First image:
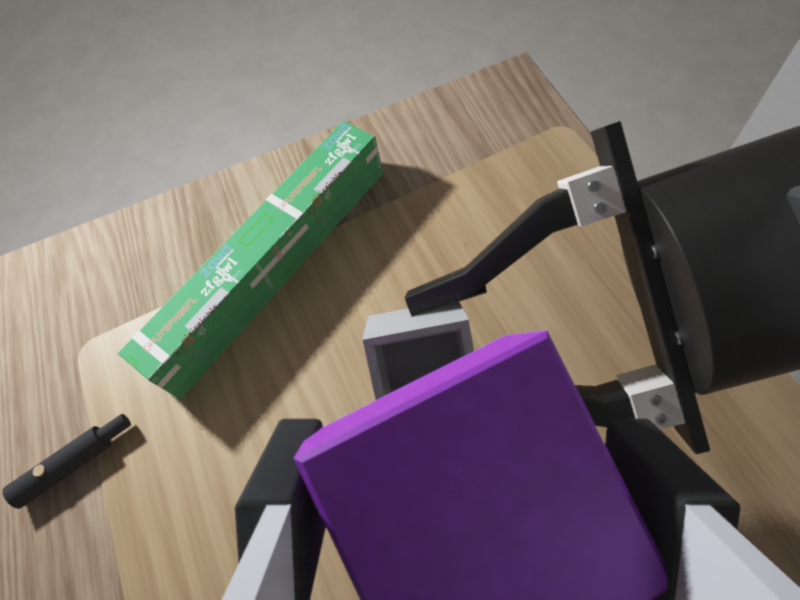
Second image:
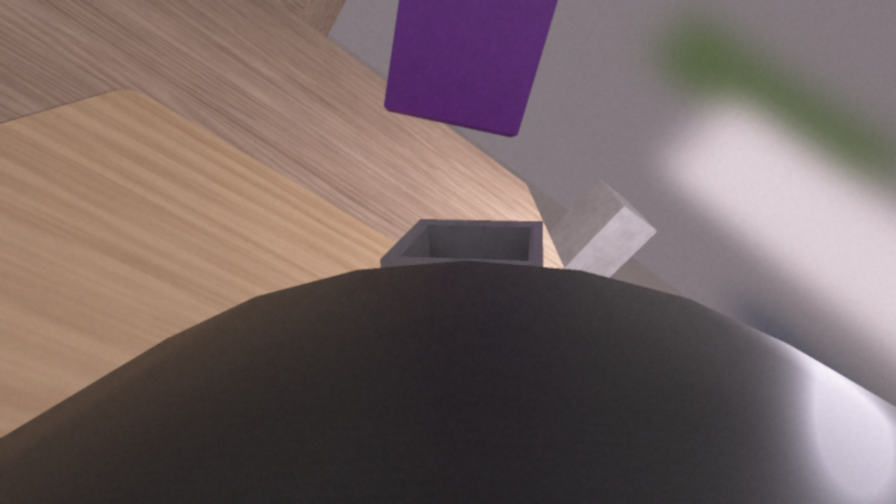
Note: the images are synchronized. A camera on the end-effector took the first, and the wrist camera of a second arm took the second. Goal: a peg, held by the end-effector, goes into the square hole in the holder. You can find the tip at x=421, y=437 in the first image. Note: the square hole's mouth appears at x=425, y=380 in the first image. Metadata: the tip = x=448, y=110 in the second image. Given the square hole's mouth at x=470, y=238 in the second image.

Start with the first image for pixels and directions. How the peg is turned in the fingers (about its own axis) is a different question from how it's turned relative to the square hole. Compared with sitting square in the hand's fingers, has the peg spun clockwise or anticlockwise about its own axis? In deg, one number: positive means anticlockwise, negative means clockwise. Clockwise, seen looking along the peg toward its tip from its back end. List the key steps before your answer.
Across its tip, its midline runs from x=379, y=459 to x=463, y=416
Square in the fingers, that would run from x=374, y=438 to x=468, y=437
So it's rolled about 26° anticlockwise
Answer: 26
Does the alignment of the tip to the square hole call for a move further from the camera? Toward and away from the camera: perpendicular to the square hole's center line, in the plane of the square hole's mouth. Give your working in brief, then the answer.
The first image: tip at x=421, y=437, square hole at x=425, y=380
The second image: tip at x=448, y=110, square hole at x=470, y=238
Let g be the gap along the axis, d the offset away from the first image's camera, and s the offset to the right in the first image
s ≈ -3.2 mm
In the first image it looks 17.5 mm out along the axis: 0.35 g + 0.94 d + 0.02 s = 17.5
In the second image it looks 33.6 mm out along the axis: 0.96 g + 0.07 d - 0.28 s = 33.6
Solving: g = 33.6 mm, d = 6.2 mm
Answer: no
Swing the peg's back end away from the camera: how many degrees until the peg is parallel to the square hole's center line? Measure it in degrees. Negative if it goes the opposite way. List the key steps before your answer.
Tip at x=421, y=437
50 mm back along its center line: x=449, y=473
If it were straight, that would be at x=430, y=540
The difference has a component of 59.0 px nearer to the camera
At about 4.1 px/mm, that's 59.0 / 4.1 = 14.4 mm
Its back end leans asin(14.4 / 50) = 17° that way, so its tip points further from the camera
Answer: 17
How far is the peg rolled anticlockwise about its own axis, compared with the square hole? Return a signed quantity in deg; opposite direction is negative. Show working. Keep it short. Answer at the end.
Across its tip, its midline runs from x=379, y=459 to x=463, y=416
Matched to the square hole, that would run from x=375, y=448 to x=467, y=427
So it's rolled about 14° anticlockwise
Answer: 14
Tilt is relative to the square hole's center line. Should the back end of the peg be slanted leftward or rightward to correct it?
It should be slanted leftward.
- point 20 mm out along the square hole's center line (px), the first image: x=427, y=400
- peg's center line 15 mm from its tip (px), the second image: x=461, y=49
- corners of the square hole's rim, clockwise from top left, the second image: x=428, y=221, x=530, y=224, x=528, y=259, x=398, y=255
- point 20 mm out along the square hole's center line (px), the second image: x=469, y=165
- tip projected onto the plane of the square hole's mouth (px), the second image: x=452, y=233
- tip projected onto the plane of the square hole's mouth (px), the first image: x=418, y=396
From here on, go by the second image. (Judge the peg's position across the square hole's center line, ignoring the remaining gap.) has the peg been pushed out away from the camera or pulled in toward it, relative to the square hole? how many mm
pushed out away from the camera, 4.7 mm
